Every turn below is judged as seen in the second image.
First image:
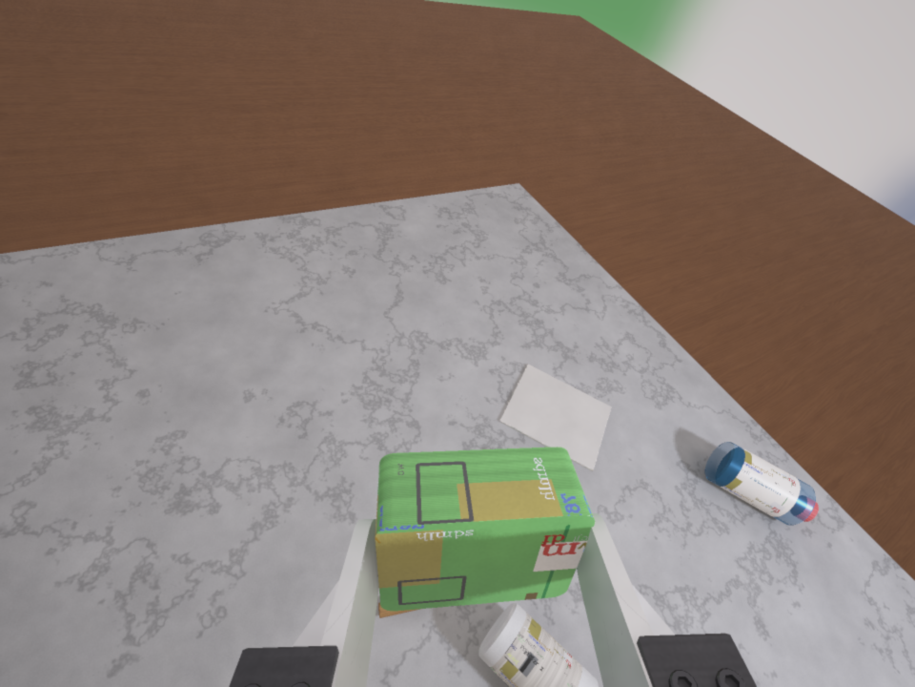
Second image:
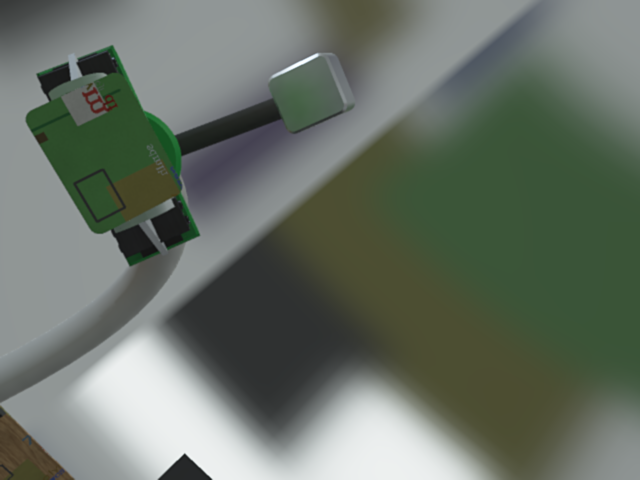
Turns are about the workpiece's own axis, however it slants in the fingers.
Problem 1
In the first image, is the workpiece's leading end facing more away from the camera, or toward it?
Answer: Away

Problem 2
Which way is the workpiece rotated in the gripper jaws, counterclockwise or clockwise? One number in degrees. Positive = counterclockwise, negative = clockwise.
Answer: +4.4

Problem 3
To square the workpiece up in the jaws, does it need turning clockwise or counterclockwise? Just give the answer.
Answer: Clockwise
